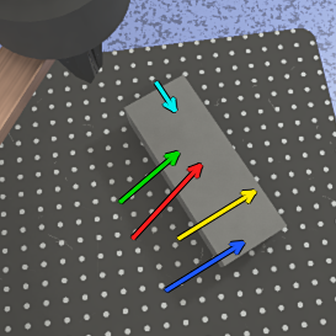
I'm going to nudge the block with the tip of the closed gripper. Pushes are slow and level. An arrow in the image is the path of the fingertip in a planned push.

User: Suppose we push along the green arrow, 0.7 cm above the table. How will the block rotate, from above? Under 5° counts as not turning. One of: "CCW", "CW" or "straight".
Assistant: CW
